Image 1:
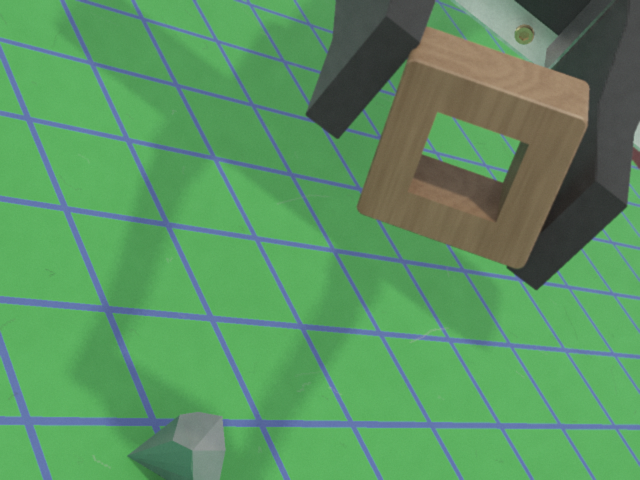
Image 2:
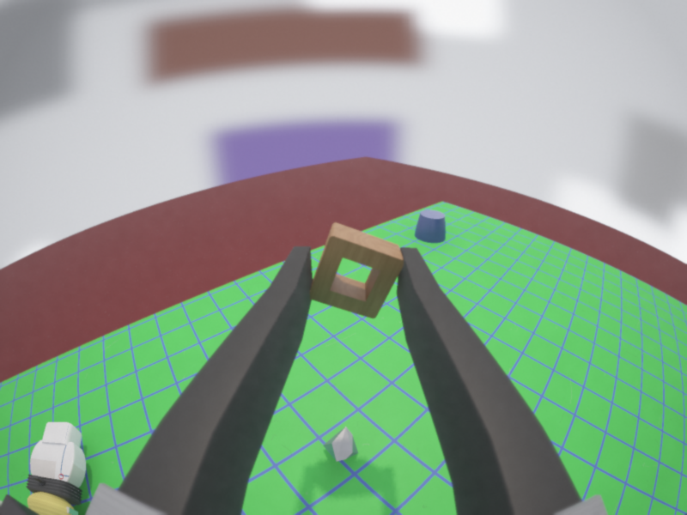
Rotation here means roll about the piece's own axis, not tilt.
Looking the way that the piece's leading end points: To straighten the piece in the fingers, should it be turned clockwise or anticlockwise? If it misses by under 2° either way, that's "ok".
Anticlockwise

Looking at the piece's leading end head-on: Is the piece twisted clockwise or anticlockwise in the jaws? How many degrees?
Anticlockwise, 20°

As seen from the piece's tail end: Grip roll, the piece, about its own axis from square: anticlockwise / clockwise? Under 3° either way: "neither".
Clockwise
